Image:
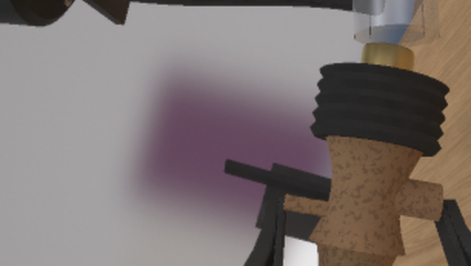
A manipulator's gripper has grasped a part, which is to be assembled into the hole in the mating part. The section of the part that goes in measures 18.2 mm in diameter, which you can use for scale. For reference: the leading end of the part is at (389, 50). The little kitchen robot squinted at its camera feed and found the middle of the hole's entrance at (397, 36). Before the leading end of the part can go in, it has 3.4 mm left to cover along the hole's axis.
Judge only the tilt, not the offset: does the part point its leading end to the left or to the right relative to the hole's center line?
right

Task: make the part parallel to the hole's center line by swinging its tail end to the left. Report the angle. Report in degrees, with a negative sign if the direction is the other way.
-10

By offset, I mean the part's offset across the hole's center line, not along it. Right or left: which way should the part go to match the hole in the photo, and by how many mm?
Right, 2.9 mm

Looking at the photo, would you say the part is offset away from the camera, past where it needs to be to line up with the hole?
Yes

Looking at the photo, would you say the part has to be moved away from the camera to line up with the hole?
No

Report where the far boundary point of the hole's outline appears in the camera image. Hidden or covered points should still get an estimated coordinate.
(397, 43)

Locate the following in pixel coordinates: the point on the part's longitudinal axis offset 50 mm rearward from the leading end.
(366, 194)

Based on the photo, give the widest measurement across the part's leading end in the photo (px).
50 px

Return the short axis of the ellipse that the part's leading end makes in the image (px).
13 px

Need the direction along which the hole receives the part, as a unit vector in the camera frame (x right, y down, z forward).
[0.00, -1.00, 0.03]

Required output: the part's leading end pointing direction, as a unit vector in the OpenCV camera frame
[0.17, -0.99, 0.02]

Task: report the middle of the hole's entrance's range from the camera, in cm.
19.1 cm

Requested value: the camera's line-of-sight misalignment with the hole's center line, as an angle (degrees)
74 degrees

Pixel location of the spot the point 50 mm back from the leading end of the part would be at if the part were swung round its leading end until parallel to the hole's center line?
(391, 196)

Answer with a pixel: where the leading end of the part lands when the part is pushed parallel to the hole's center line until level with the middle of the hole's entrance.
(388, 40)
